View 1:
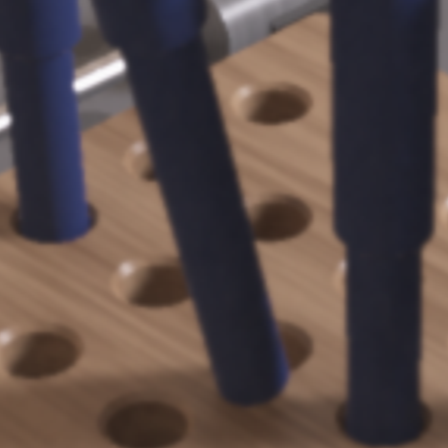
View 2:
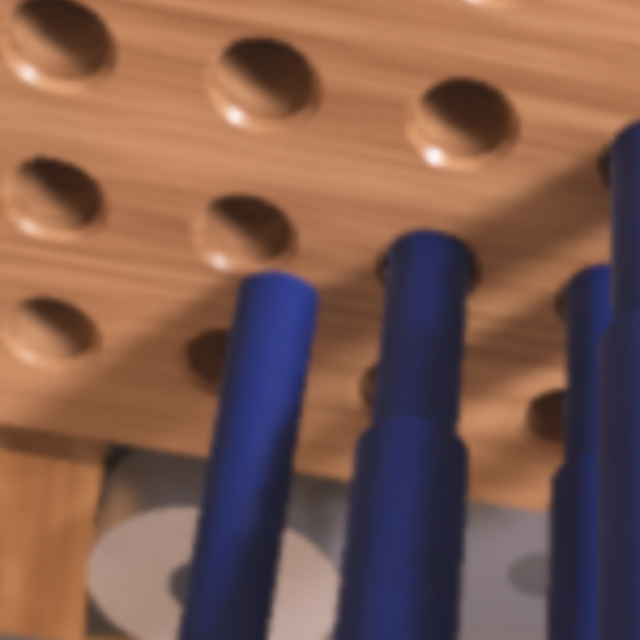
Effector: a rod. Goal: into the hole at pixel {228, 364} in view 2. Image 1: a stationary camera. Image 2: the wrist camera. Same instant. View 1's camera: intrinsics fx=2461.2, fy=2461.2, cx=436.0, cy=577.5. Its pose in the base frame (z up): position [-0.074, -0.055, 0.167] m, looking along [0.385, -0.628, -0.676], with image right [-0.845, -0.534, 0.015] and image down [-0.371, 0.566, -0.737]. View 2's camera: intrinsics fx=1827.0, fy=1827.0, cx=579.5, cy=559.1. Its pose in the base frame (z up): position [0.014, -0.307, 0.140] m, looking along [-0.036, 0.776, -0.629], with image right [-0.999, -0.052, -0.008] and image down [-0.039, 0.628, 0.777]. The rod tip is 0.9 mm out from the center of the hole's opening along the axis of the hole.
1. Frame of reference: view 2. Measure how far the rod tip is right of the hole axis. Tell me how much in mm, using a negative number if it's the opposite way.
3.2

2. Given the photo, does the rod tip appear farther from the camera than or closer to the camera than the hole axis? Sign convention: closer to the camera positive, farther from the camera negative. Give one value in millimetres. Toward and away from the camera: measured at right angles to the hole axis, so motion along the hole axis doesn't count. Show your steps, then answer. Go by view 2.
View 2: tip at (278, 295), hole at (228, 364)
View 1: tip at (252, 379), hole at (146, 420)
Let g be the gap along the axis, d the offset away from view 2's camera, and s the offset to the right in view 2
s ≈ 3.2 mm
In view 2 it looks -6.6 mm out along the axis: 0.72 g + 0.69 d - 0.01 s = -6.6
In view 1 it looks 3.1 mm out along the axis: 0.78 g - 0.38 d - 0.49 s = 3.1
Solving: g = 0.9 mm, d = -10.5 mm
So: 10.5

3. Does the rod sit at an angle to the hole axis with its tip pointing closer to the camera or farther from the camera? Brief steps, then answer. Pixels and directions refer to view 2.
Tip at (278, 295)
30 mm back along its center line: (226, 616)
If it were straight, that would be at (233, 573)
The difference has a component of 50.4 px farther from the camera
At about 7.98 px/mm, that's 50.4 / 7.98 = 6.3 mm
Its tail end leans asin(6.3 / 30) = 12° that way, so its tip points closer to the camera
So: closer
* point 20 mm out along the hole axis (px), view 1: (131, 239)
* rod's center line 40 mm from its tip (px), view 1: (159, 40)
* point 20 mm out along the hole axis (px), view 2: (196, 538)
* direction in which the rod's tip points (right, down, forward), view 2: [0.06, -0.89, 0.46]
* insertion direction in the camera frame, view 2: [0.01, -0.78, 0.63]
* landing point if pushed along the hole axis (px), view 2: (279, 288)
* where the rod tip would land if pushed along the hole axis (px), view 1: (253, 386)

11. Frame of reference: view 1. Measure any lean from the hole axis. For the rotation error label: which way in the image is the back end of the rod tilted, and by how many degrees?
Left, 9°

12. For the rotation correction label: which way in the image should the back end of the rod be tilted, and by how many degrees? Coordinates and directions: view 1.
Right, 9°
